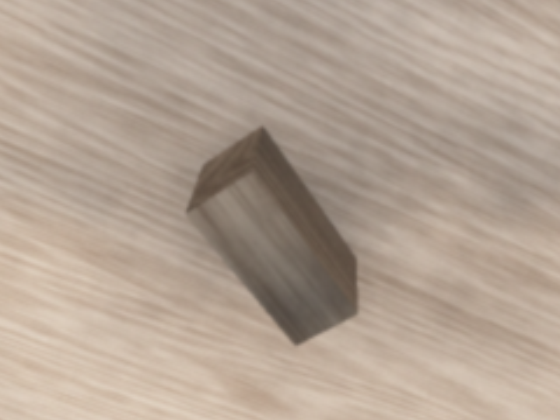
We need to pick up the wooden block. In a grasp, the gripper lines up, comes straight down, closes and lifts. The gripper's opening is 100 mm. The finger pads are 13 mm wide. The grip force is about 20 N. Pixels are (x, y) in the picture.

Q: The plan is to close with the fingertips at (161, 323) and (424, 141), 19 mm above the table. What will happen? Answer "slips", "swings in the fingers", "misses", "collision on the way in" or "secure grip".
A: secure grip
